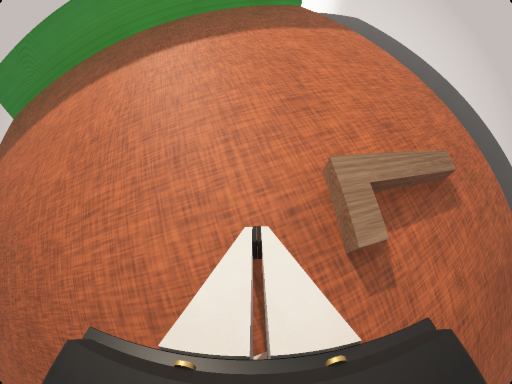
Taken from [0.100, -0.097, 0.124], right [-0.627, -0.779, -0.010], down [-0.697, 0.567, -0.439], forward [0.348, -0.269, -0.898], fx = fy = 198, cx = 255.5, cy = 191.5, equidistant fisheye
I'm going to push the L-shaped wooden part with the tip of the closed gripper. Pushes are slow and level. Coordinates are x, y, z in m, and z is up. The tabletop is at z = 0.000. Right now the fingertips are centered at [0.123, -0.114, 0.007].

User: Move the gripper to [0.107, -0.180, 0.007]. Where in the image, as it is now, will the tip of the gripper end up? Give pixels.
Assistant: [343, 191]

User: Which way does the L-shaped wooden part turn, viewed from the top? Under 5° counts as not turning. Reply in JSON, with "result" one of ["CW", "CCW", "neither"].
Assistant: {"result": "neither"}
